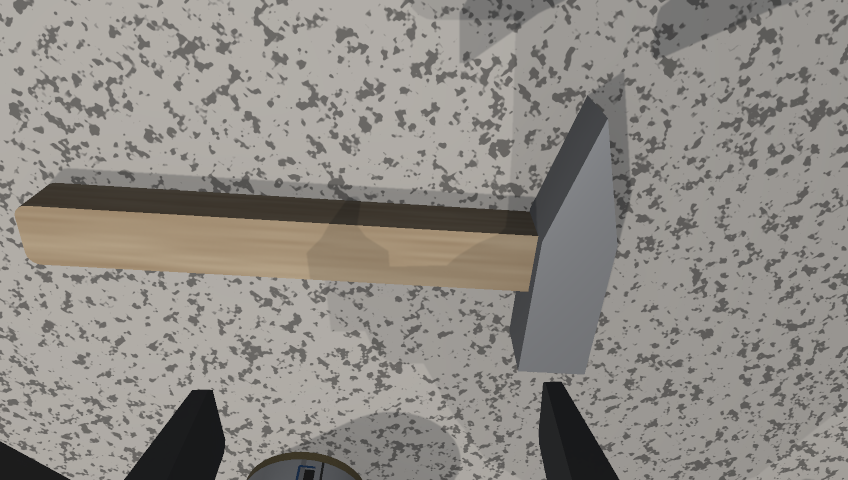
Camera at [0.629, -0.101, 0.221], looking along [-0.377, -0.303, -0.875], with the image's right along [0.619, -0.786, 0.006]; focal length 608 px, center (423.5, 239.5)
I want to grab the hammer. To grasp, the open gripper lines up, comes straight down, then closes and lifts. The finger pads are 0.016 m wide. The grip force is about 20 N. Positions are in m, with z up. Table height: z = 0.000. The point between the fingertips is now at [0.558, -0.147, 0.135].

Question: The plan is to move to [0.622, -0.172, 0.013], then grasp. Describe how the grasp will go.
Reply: The fingers miss it, and close on air.
